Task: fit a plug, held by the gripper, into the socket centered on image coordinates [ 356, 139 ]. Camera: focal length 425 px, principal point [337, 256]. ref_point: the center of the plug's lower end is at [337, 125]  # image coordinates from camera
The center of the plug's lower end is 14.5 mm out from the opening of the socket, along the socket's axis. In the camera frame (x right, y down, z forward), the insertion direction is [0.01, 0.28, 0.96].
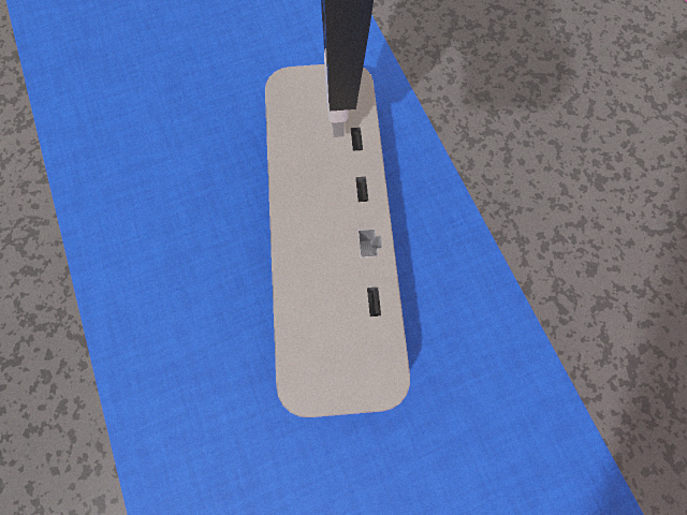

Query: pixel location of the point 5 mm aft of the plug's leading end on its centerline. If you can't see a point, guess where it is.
[337, 118]
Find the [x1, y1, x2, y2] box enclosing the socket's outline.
[350, 127, 363, 151]
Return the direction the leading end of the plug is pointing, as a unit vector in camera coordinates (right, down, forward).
[0.01, 0.28, 0.96]
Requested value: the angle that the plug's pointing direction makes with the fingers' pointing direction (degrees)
0.0°
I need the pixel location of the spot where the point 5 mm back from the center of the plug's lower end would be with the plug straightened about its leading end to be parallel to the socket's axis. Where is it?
[337, 118]
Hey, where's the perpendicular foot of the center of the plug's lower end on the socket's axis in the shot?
[357, 120]
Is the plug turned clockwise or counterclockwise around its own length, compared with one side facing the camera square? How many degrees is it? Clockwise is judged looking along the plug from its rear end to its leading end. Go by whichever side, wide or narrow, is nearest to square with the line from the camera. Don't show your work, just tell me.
Counterclockwise, 3.8°
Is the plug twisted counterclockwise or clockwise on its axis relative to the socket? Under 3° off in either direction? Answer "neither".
neither
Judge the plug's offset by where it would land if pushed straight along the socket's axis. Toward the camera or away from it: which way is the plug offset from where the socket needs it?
Toward
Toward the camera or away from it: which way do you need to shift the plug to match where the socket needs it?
Away
